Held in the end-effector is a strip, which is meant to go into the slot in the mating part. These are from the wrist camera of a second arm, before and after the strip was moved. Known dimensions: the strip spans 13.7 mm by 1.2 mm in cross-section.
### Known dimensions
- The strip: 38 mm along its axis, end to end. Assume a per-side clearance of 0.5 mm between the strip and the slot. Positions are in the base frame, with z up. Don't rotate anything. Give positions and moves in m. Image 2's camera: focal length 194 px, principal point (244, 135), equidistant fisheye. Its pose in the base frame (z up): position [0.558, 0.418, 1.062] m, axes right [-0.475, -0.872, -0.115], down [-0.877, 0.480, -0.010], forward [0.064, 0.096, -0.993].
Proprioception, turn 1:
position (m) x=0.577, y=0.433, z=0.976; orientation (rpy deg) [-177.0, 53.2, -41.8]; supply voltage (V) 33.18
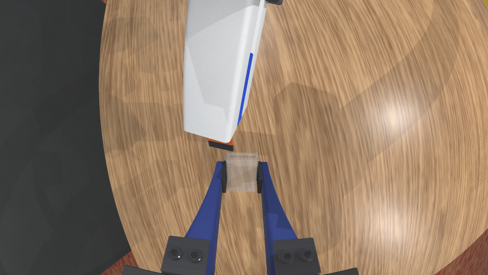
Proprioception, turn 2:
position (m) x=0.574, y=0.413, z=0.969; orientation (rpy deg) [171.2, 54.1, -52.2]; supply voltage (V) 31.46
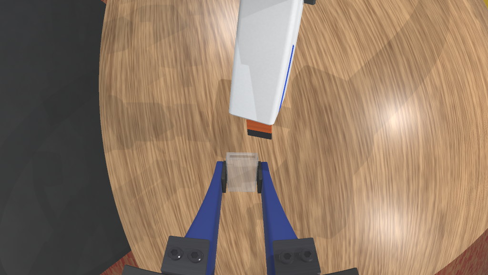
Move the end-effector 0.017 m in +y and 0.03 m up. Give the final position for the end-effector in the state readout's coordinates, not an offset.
x=0.574, y=0.430, z=0.999
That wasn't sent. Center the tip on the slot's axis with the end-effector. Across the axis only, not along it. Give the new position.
x=0.579, y=0.421, z=0.969
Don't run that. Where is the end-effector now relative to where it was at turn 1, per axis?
x=-0.003, y=-0.020, z=-0.007
